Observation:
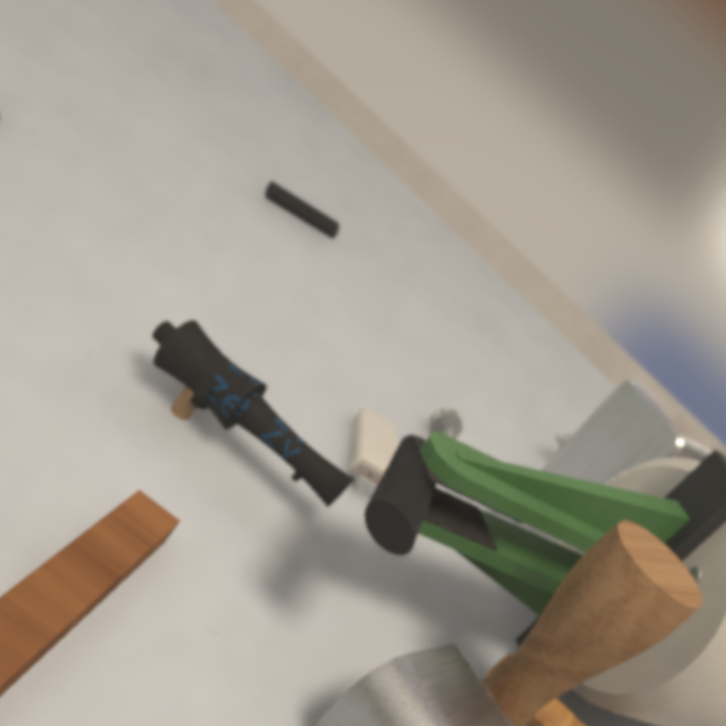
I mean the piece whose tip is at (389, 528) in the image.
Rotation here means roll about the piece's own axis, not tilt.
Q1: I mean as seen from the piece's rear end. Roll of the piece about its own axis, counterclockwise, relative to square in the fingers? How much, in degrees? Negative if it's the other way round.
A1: +19

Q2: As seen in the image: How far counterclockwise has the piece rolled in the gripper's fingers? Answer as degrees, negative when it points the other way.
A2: -19
